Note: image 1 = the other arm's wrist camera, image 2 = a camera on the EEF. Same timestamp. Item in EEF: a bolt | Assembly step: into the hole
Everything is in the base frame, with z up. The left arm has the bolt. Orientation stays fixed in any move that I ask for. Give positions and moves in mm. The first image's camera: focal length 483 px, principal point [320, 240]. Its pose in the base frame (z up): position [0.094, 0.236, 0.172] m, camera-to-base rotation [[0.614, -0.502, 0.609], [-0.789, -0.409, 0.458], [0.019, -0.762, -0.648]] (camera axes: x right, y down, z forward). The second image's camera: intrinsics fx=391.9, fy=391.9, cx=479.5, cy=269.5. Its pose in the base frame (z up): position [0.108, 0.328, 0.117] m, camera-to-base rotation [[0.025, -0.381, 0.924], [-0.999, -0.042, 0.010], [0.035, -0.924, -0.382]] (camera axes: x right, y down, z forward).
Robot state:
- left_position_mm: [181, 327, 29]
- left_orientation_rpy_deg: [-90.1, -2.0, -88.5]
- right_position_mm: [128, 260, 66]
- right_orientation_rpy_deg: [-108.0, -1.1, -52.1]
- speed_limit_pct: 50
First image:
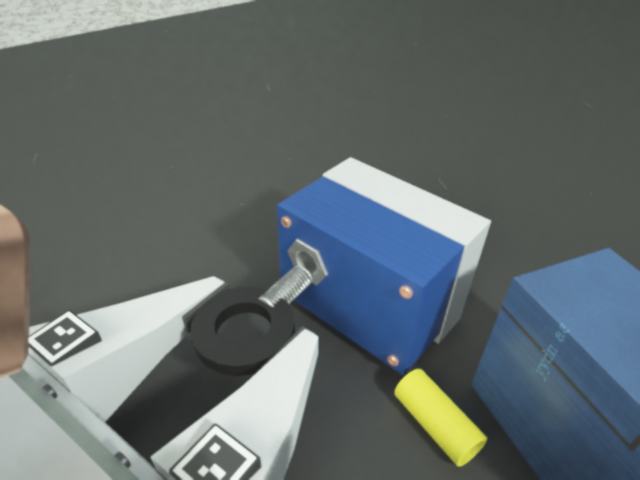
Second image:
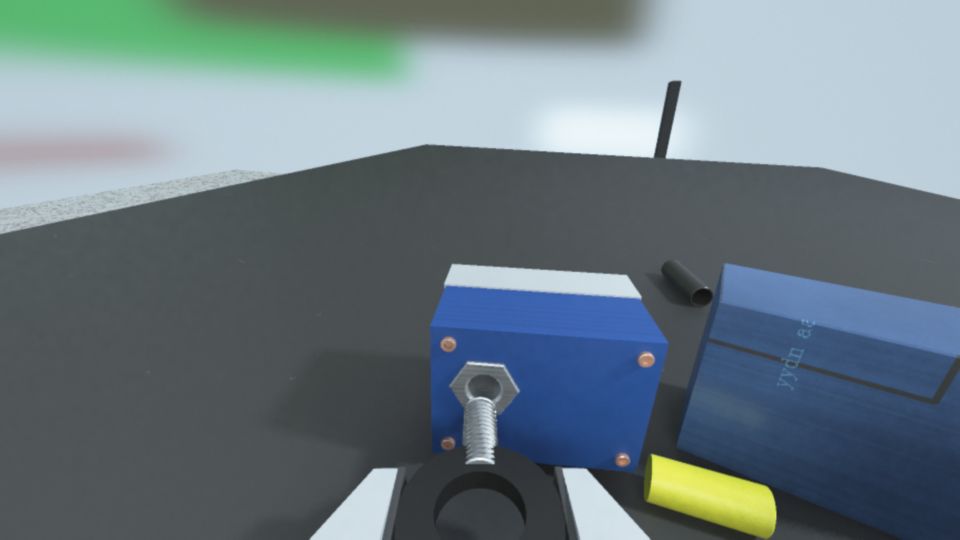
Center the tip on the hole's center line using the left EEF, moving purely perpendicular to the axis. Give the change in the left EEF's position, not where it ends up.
[0, -1, 7]
